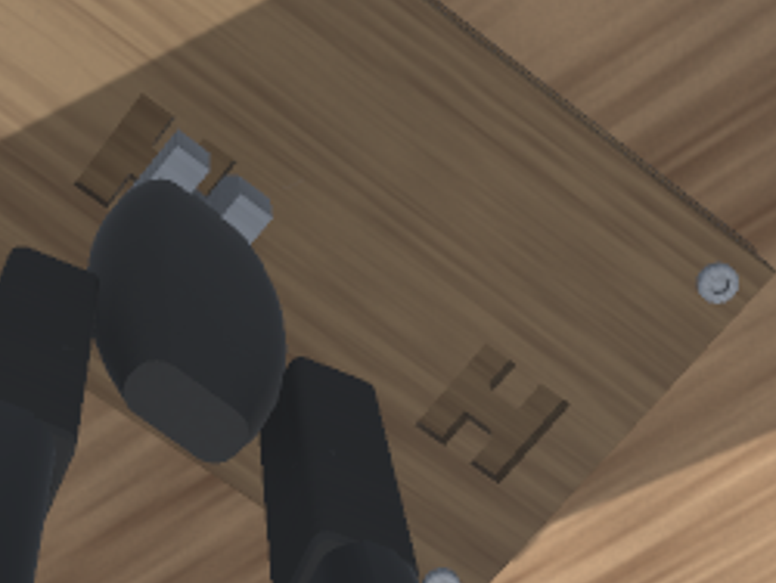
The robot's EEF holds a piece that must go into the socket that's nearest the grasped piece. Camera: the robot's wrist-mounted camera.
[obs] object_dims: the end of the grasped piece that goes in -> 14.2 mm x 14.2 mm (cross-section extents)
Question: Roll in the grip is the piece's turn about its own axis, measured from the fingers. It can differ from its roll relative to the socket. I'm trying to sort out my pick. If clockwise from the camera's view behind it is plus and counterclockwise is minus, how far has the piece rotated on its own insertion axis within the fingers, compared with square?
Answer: 15°
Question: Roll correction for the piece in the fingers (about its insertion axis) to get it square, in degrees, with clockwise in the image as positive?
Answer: -15°
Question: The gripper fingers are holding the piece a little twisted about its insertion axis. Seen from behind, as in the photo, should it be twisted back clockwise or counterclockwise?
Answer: Counterclockwise
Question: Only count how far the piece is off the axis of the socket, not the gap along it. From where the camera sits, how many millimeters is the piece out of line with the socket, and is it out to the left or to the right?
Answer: 4.2 mm, to the right
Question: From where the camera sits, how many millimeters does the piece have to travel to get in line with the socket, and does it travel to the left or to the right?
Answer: 4.2 mm, to the left
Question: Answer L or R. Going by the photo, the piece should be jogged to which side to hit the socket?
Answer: L
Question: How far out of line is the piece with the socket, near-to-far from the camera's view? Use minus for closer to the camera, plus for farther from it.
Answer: +2.7 mm
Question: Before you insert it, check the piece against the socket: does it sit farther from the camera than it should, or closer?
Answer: Farther
